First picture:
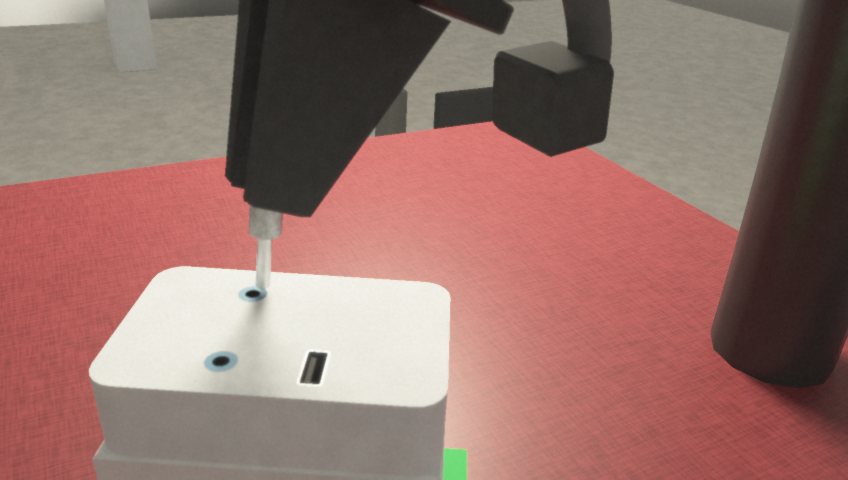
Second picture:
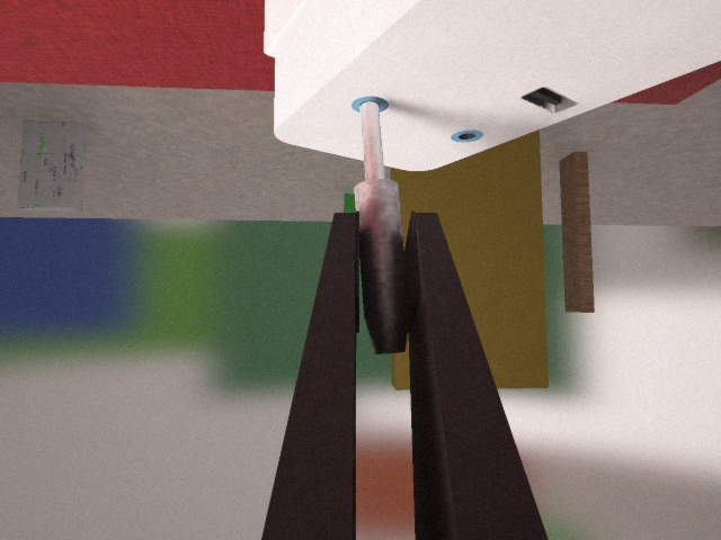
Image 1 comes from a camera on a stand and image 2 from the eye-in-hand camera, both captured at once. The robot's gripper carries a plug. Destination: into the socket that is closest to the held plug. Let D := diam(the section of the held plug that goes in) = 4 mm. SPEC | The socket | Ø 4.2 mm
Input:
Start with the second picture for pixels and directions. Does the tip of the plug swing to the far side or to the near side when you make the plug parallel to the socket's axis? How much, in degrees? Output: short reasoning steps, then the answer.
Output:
If it were straight, the plug would be seen about 64° from end-on
It's seen about 60° from end-on
Its back end leans 64 - 60 = 4° to the near side, so its tip points to the far side
Answer: 4° to the near side

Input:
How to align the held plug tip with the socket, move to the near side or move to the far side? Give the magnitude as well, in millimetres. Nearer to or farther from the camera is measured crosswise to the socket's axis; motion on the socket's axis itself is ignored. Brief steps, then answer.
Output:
The second picture: tip at [368, 104], socket at [369, 105]
The first picture: tip at [262, 286], socket at [252, 293]
Let g be the gap along the axis, d the offset away from the second picture's camera, and s the offset to the right in the second picture
s ≈ -0.2 mm
In the second picture it looks -0.1 mm out along the axis: 0.9 g + 0.44 d = -0.1
In the first picture it looks 2.9 mm across the axis (right is positive): -0.95 d + 0.31 s = 2.9
Solving: g = 1.4 mm, d = -3.1 mm
Answer: 3.1 mm to the far side

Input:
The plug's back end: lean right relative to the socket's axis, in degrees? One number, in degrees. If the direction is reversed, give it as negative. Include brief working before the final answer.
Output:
Tip at [368, 104]
50 mm back along its center line: [389, 347]
If it were straight, that would be at [369, 347]
The difference has a component of 20.0 px right
At about 5.15 px/mm, that's 20.0 / 5.15 = 3.9 mm
Its back end leans asin(3.9 / 50) = 4° that way, so its tip points left
Answer: +4
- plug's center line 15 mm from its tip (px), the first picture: [264, 241]
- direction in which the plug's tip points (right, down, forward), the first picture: [-0.15, 0.85, 0.51]
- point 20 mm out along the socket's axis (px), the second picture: [370, 196]
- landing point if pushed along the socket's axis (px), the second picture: [368, 98]
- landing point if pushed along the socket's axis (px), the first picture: [262, 290]

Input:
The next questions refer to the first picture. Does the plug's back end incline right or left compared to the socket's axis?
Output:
right

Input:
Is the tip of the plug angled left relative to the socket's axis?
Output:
yes
